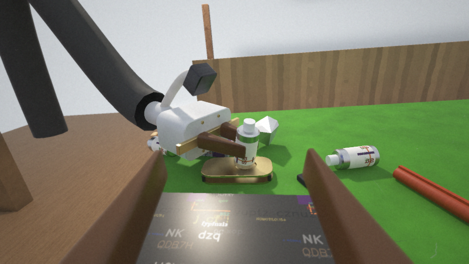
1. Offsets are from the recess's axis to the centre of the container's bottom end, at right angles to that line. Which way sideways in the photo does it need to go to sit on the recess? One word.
right
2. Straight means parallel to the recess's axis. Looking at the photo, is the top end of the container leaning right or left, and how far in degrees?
Right, 9°
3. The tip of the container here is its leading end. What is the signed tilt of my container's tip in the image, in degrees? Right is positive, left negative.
-9°
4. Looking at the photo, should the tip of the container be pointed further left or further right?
It should be pointed further right.
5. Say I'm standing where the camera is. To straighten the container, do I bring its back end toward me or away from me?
Away
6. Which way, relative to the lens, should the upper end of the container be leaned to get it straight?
Away from the lens
